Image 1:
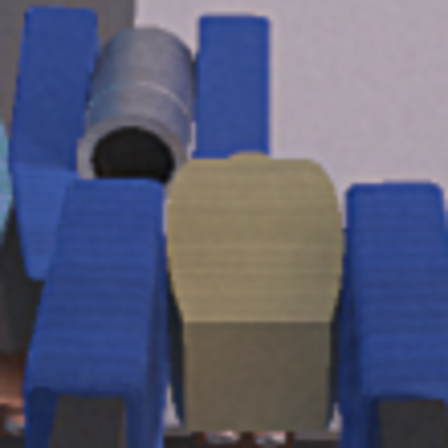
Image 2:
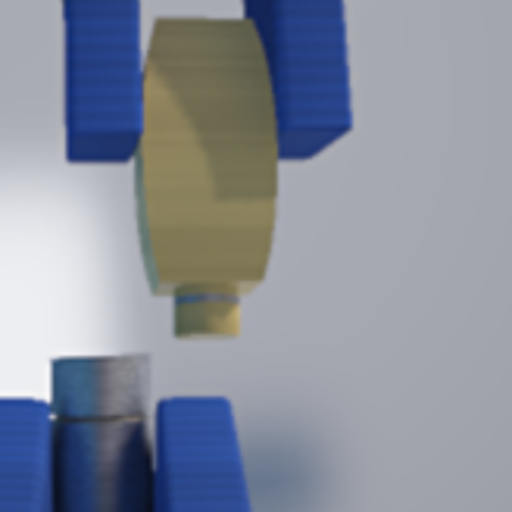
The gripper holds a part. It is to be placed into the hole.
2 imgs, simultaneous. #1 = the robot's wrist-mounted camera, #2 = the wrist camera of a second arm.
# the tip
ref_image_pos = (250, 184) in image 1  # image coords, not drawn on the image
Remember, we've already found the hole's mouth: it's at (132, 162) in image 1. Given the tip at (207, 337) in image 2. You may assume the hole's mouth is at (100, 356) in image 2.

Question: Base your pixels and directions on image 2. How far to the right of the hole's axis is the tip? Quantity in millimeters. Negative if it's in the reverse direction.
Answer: 13.5

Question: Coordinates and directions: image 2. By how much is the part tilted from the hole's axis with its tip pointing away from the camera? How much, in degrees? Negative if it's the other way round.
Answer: -6

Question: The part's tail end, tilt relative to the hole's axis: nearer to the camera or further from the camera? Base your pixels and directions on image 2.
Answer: further
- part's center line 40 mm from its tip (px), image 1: (256, 373)
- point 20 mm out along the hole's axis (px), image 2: (96, 200)
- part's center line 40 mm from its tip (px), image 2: (198, 40)
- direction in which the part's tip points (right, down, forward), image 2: [0.00, 0.95, -0.31]
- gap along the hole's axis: 2.0 mm
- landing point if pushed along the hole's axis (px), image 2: (207, 353)
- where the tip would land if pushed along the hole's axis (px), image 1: (250, 174)

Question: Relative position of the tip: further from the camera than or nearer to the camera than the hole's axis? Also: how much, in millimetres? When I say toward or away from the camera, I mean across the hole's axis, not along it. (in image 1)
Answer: further, 0.2 mm
